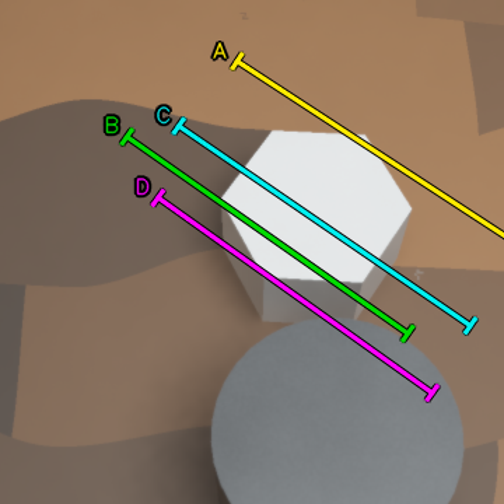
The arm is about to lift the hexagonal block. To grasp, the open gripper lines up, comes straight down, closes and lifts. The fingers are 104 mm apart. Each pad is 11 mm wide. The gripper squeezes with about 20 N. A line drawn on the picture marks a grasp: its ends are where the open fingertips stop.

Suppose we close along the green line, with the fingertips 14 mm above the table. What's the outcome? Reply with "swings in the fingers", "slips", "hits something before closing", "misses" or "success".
success
